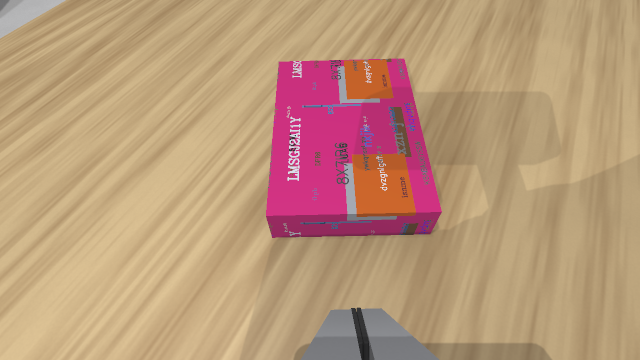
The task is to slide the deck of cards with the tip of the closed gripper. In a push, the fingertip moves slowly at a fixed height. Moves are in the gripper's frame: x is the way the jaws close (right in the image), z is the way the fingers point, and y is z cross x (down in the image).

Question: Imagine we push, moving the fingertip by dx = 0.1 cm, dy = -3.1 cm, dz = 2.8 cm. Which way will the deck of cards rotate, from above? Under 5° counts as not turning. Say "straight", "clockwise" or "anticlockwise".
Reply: straight
